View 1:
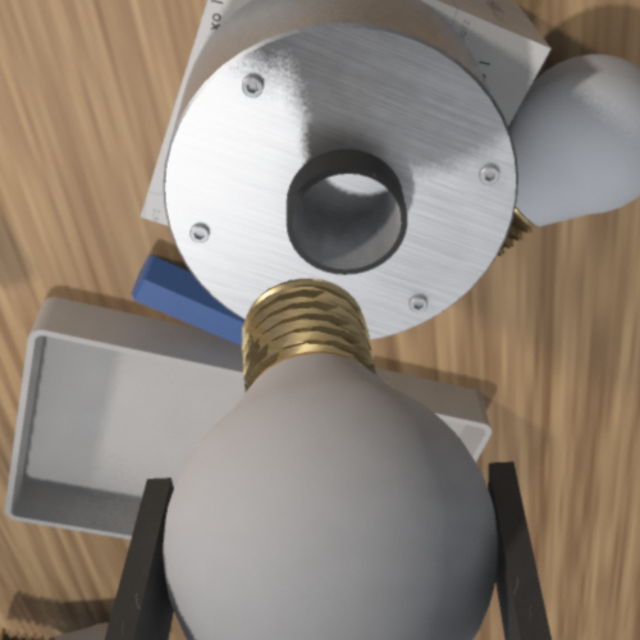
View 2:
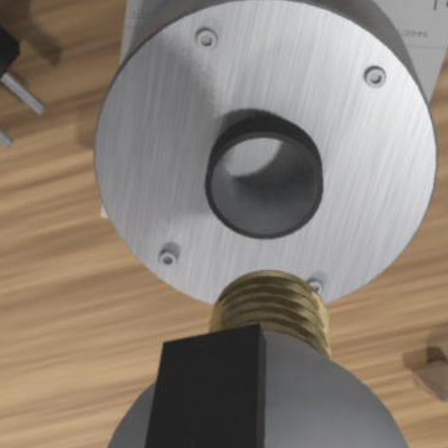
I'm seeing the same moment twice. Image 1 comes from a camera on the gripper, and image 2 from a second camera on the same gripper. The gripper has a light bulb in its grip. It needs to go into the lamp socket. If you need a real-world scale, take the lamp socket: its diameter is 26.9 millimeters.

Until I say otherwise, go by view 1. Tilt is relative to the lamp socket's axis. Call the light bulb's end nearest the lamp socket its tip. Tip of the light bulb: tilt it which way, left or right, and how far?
4° to the right

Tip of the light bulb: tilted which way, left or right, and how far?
4° to the left

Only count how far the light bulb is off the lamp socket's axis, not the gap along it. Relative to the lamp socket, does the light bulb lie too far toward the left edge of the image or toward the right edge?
It lies too far toward the left edge.

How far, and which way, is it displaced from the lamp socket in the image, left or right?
11.1 mm left
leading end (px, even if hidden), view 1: (304, 327)
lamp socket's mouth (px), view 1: (347, 223)
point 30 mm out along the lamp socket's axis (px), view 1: (354, 290)
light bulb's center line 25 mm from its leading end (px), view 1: (314, 406)
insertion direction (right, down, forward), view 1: [-0.05, -0.58, 0.81]
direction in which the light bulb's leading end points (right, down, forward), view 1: [-0.11, -0.58, 0.81]
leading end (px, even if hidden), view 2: (269, 318)
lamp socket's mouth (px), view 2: (264, 187)
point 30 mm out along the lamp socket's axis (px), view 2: (260, 246)
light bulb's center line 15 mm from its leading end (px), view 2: (267, 356)
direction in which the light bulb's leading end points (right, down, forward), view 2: [0.03, -0.48, 0.88]
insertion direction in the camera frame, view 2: [0.02, -0.54, 0.84]
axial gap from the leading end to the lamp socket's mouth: 42.8 mm
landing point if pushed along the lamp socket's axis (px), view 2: (273, 225)
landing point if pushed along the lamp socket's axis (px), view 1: (302, 225)

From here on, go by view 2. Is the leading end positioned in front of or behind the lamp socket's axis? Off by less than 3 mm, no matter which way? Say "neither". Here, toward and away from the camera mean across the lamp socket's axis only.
behind

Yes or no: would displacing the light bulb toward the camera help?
Yes
